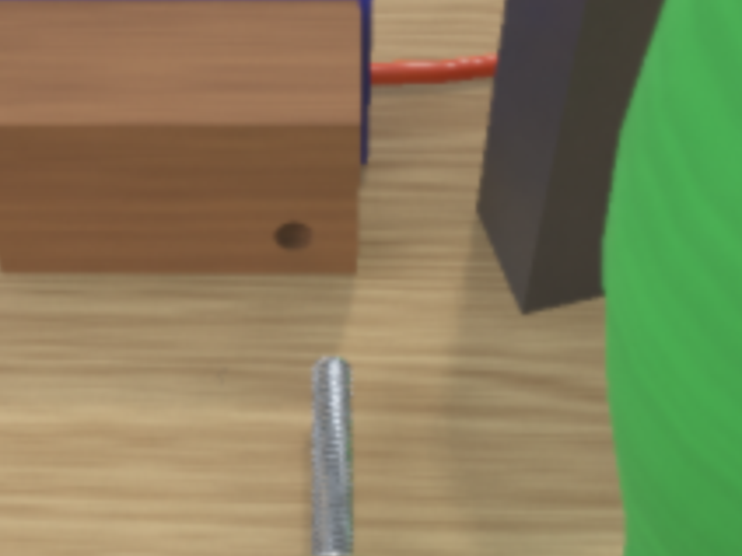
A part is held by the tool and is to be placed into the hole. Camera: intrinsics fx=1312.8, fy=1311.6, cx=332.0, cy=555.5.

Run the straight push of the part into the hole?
No. Shift the part 5.9 mm left and 2.2 mm closer to the camera. Then push it straight in.
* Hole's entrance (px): [294, 236]
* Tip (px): [332, 366]
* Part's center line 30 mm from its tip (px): [332, 545]
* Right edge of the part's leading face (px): [352, 367]
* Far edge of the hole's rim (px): [294, 250]
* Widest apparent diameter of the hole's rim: 42 px
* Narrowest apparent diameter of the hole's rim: 28 px
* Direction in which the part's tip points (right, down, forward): [0.00, -0.89, 0.46]
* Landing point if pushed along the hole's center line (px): [332, 246]
